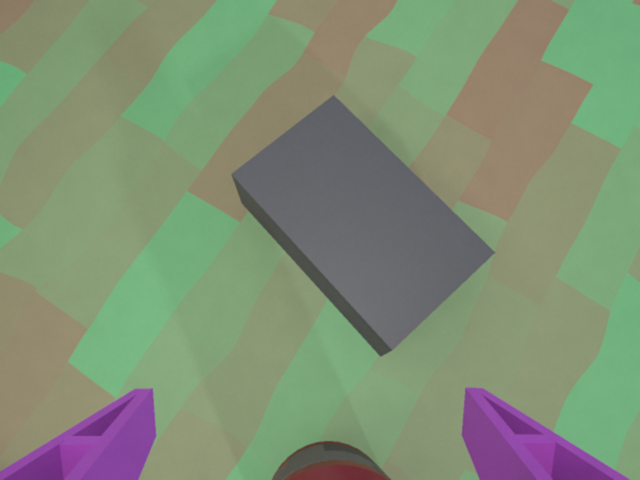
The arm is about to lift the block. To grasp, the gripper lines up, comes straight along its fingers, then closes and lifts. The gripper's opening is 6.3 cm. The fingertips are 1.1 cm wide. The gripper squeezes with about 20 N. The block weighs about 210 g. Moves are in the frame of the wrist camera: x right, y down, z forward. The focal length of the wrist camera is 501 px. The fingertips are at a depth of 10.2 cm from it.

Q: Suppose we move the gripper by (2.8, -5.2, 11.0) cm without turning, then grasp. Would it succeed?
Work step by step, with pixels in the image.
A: Open fingertips: (305, 200) and (453, 201)
Their height above the table: 4.4 cm
Way in: clear.
Between the pads: nothing. They close 0.7 cm short of it.
Answer: No
